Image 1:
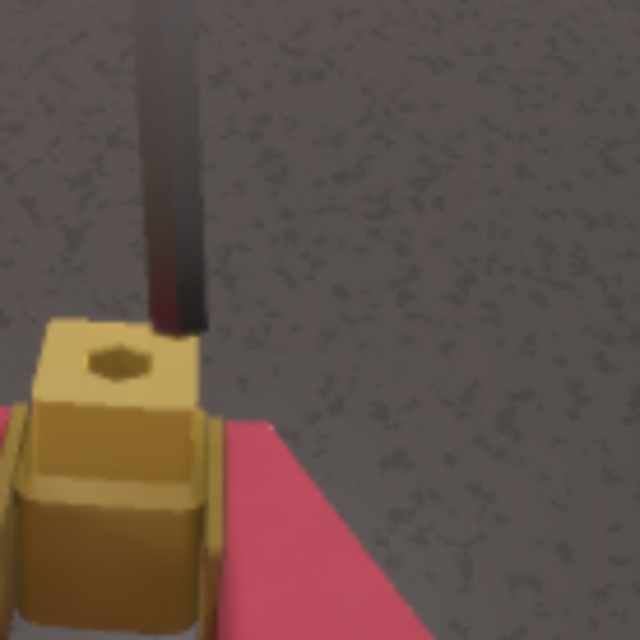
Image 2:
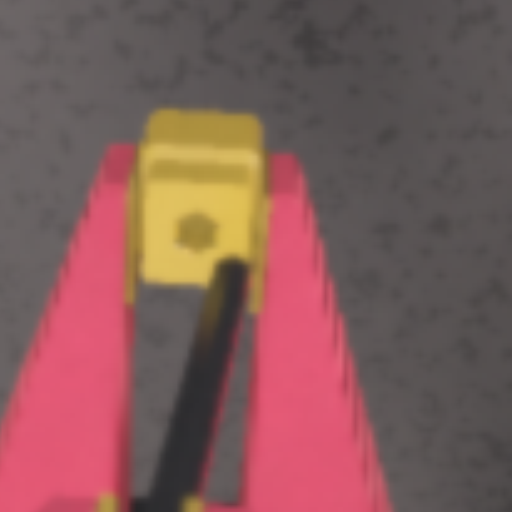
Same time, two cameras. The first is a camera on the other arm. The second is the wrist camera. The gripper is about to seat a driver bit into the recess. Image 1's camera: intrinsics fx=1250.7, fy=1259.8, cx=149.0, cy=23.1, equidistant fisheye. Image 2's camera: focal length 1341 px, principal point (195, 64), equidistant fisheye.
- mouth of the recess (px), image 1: (118, 362)
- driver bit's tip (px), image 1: (179, 327)
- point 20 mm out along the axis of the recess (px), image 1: (126, 157)
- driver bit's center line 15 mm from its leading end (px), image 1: (171, 167)
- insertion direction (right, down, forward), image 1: [-0.04, 0.97, 0.24]
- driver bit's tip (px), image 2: (233, 271)
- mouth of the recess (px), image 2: (196, 234)
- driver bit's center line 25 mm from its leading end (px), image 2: (210, 362)
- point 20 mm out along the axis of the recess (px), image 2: (189, 301)
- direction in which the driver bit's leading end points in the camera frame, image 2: [0.13, -0.29, 0.95]
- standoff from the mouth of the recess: 5.4 mm
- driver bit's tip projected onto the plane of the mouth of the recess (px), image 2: (233, 254)
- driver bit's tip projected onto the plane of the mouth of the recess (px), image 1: (176, 380)
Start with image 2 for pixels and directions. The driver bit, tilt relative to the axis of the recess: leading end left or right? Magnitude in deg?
5 degrees right
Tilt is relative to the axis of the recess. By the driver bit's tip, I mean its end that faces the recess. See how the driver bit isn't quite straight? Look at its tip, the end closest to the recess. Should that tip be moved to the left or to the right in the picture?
Left
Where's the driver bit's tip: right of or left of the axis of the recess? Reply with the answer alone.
right
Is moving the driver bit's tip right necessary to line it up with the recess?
no
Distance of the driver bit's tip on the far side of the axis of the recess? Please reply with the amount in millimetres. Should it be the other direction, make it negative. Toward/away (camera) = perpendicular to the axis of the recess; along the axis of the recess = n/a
2.7
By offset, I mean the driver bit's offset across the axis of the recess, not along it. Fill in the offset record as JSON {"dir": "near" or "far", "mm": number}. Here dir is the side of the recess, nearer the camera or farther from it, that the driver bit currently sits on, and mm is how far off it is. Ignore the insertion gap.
{"dir": "far", "mm": 2.7}
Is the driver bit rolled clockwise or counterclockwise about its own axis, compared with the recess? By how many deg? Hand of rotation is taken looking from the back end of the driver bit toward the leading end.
Hard to tell from this view: probably between 15 degrees clockwise and 16 degrees counterclockwise. A closer look or another angle would help.
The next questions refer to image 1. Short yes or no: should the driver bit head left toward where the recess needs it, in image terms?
Yes
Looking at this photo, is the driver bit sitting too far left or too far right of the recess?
It's sitting too far right.
